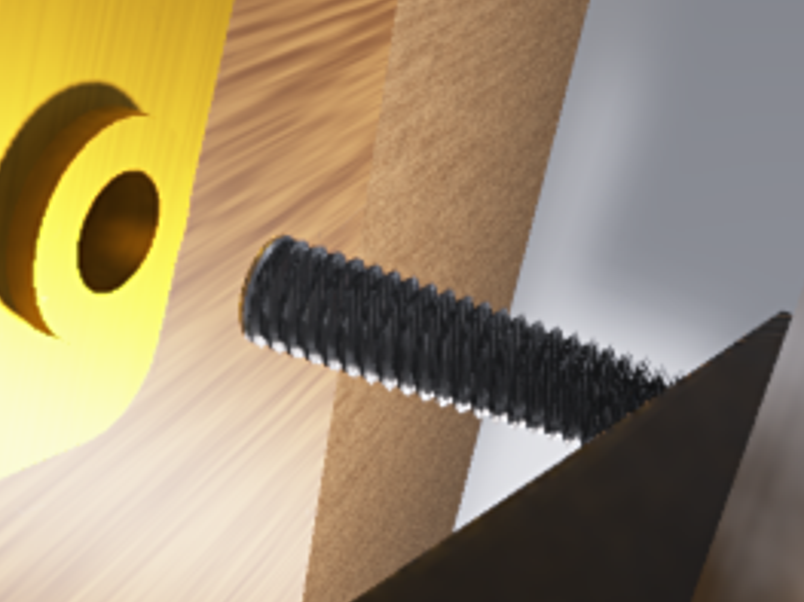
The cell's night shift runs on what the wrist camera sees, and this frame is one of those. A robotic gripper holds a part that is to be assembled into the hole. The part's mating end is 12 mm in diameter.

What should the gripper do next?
It's lined up and straight, so guide it straight in.

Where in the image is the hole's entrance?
(120, 232)

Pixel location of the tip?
(267, 287)

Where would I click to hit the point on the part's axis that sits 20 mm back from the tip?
(459, 352)

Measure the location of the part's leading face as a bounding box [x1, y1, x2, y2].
[236, 233, 295, 341]

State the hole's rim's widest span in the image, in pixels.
132 px

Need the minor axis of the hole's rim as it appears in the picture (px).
74 px

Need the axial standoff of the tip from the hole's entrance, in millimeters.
14.8 mm

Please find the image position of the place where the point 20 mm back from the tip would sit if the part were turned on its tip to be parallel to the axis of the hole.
(457, 358)

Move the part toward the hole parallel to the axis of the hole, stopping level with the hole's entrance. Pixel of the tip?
(120, 233)
